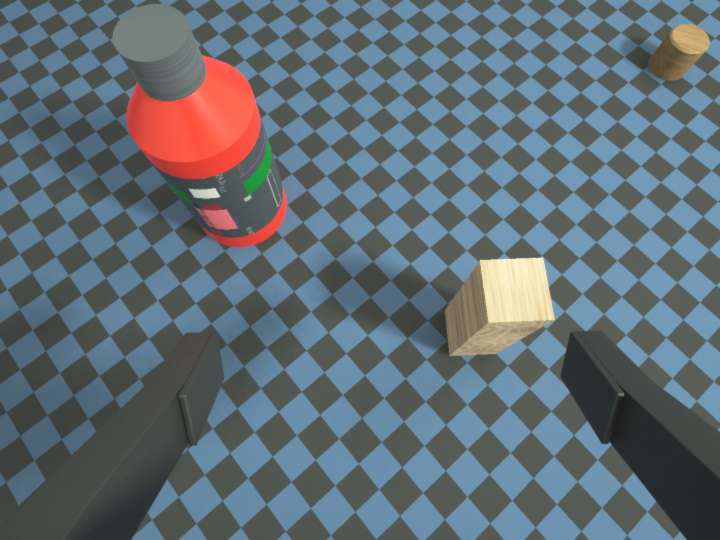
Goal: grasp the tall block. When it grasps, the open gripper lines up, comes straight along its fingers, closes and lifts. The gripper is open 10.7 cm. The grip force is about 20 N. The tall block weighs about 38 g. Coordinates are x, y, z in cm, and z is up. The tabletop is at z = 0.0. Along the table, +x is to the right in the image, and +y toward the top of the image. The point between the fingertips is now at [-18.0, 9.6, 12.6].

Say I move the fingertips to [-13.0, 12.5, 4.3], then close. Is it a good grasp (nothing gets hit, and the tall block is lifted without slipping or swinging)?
Yes.
